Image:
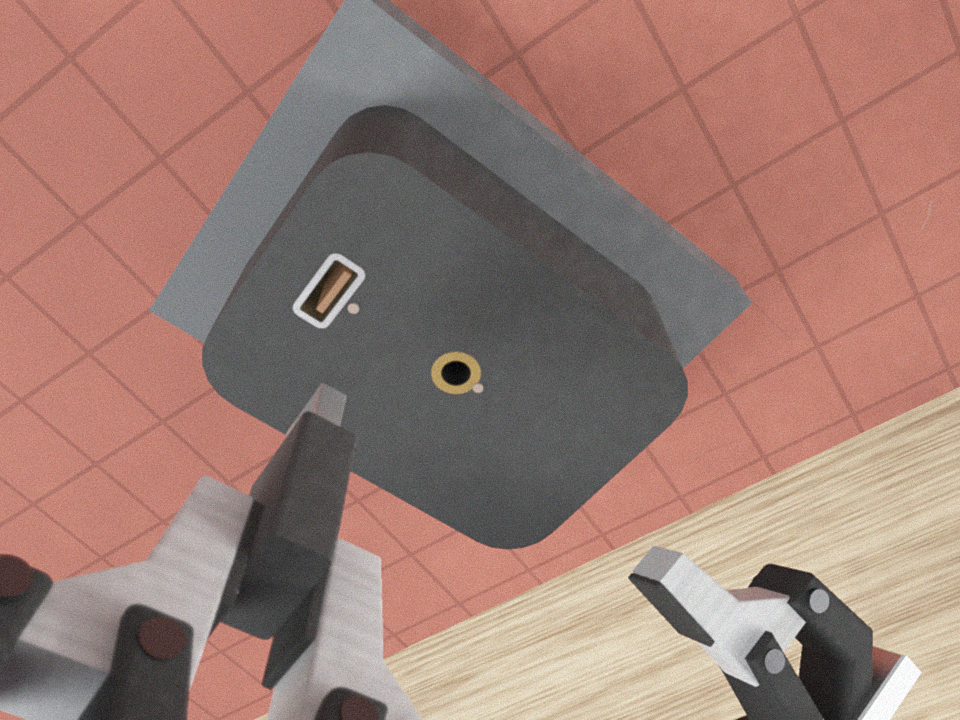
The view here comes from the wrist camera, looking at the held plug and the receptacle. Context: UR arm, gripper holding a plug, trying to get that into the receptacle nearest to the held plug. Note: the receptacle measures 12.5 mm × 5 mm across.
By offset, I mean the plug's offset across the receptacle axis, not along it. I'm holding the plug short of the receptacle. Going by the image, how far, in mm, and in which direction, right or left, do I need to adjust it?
3.7 mm, left
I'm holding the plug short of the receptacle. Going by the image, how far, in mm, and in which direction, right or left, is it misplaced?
3.7 mm, right
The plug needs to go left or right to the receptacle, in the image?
Left
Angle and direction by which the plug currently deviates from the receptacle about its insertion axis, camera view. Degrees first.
3.1° counterclockwise
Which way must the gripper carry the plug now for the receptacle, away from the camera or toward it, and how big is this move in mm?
Toward the camera, 8.7 mm.
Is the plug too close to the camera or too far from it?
Too far
